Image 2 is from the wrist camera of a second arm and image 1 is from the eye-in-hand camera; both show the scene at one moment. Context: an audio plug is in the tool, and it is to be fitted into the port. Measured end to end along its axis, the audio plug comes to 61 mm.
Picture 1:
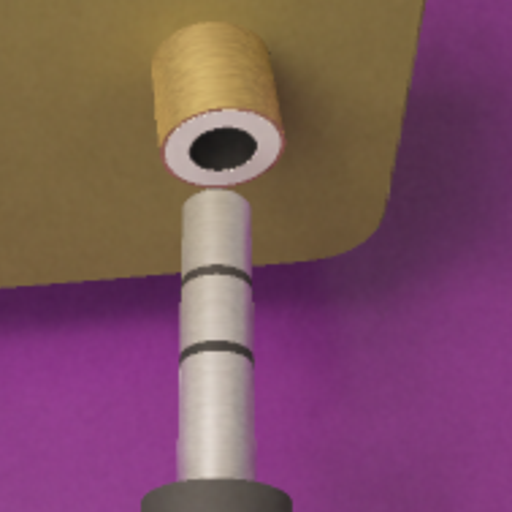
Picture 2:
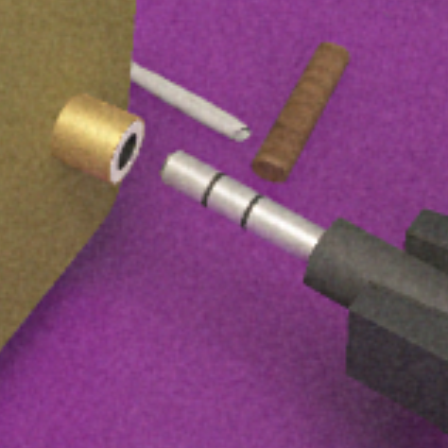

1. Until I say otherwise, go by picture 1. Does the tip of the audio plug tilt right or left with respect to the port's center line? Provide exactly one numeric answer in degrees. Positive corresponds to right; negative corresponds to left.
6.3
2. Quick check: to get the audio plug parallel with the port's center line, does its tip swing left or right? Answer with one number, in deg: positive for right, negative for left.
-6.3
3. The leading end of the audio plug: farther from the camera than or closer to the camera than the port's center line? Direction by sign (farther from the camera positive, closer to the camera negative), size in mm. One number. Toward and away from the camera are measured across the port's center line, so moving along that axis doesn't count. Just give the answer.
-3
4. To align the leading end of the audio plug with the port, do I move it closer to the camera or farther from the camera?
Farther
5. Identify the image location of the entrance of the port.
(222, 149)
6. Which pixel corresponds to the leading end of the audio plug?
(216, 202)
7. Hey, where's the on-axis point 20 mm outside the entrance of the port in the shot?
(247, 320)
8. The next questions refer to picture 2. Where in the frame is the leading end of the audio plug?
(168, 164)
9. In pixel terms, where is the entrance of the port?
(126, 151)
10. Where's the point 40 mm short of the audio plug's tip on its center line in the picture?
(379, 282)
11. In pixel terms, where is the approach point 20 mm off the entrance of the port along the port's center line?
(229, 197)
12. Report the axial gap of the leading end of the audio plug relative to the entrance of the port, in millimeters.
9 mm
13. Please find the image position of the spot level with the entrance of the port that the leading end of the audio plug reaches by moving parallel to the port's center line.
(123, 144)
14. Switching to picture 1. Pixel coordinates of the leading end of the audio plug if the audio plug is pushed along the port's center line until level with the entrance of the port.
(207, 131)
